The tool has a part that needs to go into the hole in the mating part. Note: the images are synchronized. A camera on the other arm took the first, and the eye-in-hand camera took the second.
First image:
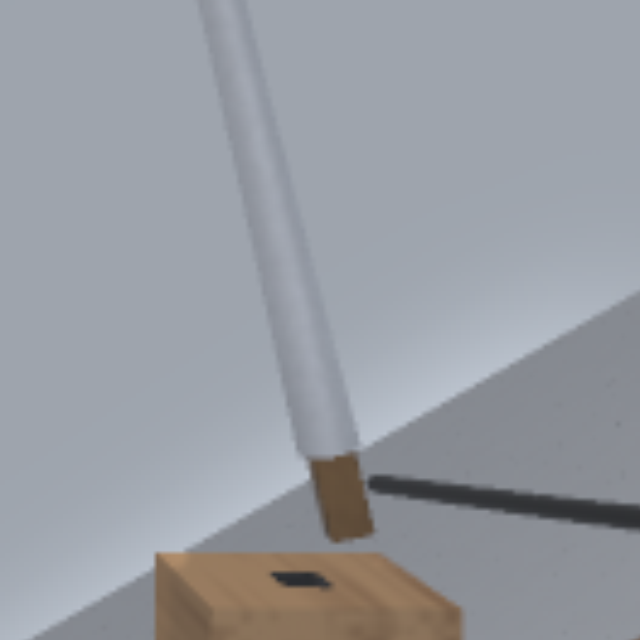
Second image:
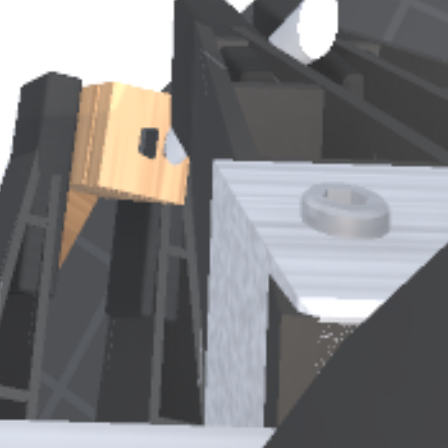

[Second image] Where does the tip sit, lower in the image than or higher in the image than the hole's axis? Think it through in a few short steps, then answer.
Tip at [171, 146], hole at [148, 142]
Gap along the axis ≈ 2.7 mm
Pushed straight in, it lands at [165, 146]
Its miss has a component of 5.0 px down in the image
Scale that way ≈ 6.76 px/mm
Offset = 5.0 / 6.76 = 0.7 mm
So: Lower

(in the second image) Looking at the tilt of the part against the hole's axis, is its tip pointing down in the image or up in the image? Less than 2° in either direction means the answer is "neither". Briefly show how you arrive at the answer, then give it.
Tip at [171, 146]
50 mm back along its center line: [247, 82]
If it were straight, that would be at [341, 143]
The difference has a component of 63.6 px up in the image
At about 8.99 px/mm, that's 63.6 / 8.99 = 7.1 mm
Its rear end leans asin(7.1 / 50) = 8° that way, so its tip points down in the image
So: Down

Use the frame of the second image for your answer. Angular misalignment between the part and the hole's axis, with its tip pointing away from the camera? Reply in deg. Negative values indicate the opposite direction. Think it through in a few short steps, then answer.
Tip at [171, 146]
50 mm back along its center line: [247, 82]
If it were straight, that would be at [341, 143]
The difference has a component of 80.3 px closer to the camera
At about 7.79 px/mm, that's 80.3 / 7.79 = 10.3 mm
Its rear end leans asin(10.3 / 50) = 12° that way, so its tip points farther from the camera
So: 12

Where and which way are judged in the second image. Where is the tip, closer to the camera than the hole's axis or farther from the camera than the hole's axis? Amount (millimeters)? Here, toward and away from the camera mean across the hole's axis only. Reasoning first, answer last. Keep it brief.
The second image: tip at [171, 146], hole at [148, 142]
The first image: tip at [349, 535], hole at [300, 579]
Let g be the gap along the axis, d the offset away from the second image's camera, and s the offset downward in the second image
s ≈ 0.7 mm
In the second image it looks 3.5 mm out along the axis: 0.37 g + 0.93 d = 3.5
In the first image it looks 2.8 mm out along the axis: 0.98 g + 0.1 d - 0.18 s = 2.8
Solving: g = 2.7 mm, d = 2.7 mm
So: Farther, 2.7 mm
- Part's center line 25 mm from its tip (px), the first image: [251, 126]
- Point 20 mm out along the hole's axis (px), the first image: [309, 244]
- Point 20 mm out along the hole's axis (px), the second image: [201, 140]
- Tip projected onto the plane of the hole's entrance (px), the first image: [348, 579]

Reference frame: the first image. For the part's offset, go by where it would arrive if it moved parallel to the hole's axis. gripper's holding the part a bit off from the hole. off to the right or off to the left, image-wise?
to the right
